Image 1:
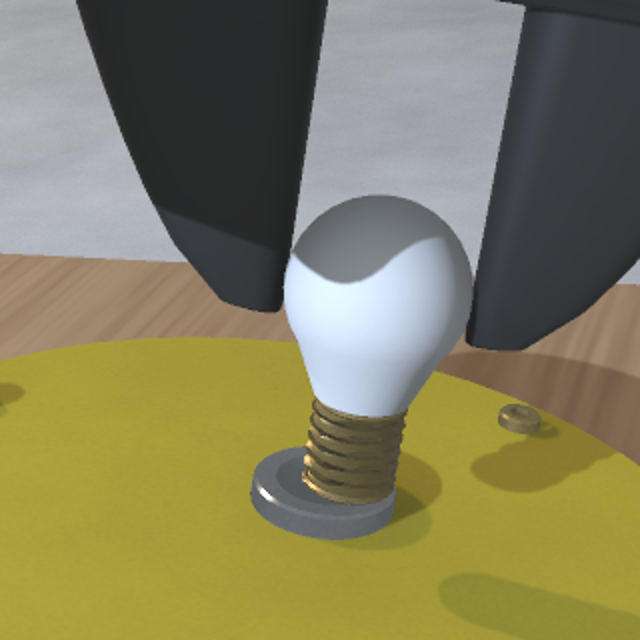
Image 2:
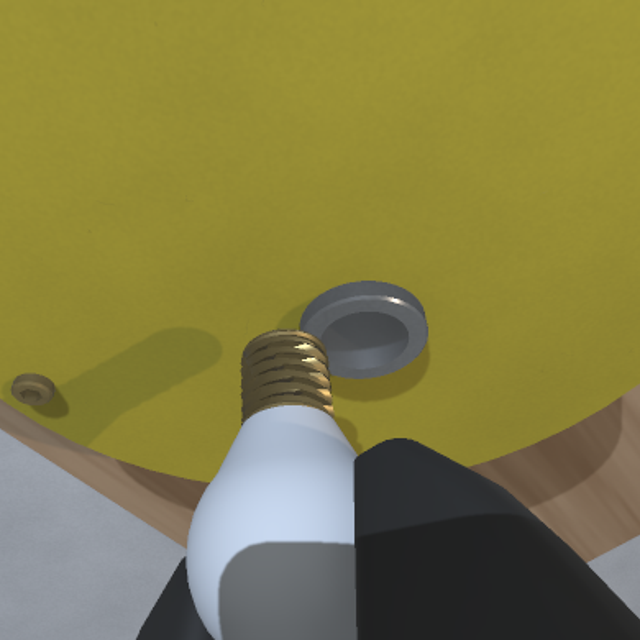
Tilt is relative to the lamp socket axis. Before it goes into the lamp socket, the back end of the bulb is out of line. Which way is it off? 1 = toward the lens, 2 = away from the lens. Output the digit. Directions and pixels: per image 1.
2
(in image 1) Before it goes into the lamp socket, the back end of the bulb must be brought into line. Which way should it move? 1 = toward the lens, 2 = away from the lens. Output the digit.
1
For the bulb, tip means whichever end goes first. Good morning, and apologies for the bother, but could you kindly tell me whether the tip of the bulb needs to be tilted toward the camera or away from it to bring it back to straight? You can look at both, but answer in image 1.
Away
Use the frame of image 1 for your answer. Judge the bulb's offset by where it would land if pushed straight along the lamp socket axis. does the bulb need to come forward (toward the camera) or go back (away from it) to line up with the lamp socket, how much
back, 13 mm
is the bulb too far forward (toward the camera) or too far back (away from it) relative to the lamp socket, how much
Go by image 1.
too far forward, 13 mm
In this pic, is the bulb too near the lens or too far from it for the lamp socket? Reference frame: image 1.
Too near
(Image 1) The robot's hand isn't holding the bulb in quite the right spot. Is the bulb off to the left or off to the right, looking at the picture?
It's off to the right.
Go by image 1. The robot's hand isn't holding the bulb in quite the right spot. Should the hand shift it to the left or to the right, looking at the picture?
It should shift it to the left.
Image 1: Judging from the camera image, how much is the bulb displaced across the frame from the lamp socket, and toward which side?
3 mm toward the right
